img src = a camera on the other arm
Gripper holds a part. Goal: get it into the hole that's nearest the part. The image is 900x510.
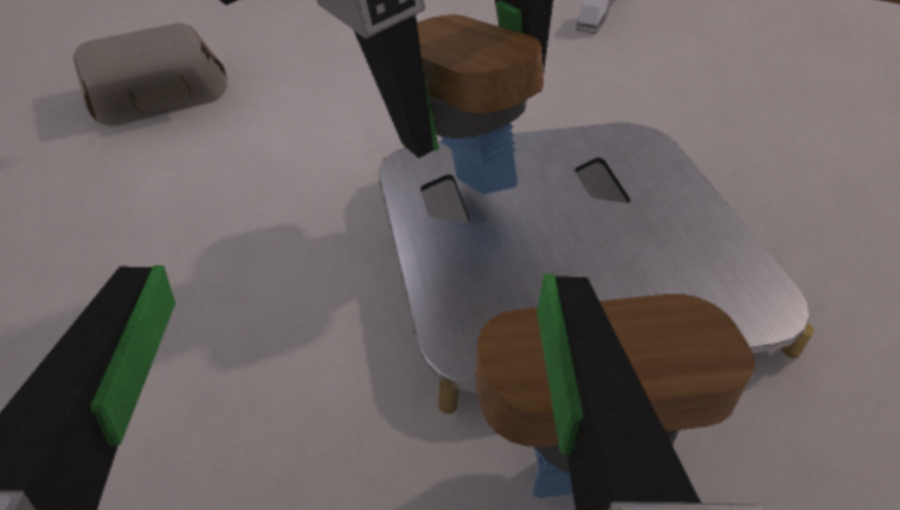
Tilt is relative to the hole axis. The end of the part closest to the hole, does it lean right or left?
It leans right.
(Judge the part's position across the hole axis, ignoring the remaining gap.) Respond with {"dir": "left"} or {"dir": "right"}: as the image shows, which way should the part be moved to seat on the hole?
{"dir": "left"}
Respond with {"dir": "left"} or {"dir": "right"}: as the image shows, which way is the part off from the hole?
{"dir": "right"}
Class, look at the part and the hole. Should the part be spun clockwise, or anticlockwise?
clockwise
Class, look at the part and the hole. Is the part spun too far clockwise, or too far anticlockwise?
anticlockwise
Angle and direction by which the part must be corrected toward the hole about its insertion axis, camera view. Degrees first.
21.8° clockwise
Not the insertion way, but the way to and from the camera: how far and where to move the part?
2.8 mm closer to the camera
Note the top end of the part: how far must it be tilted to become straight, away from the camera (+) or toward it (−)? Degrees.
-4.4°
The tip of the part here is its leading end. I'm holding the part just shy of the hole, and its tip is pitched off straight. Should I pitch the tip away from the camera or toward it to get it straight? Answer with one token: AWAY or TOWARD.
AWAY
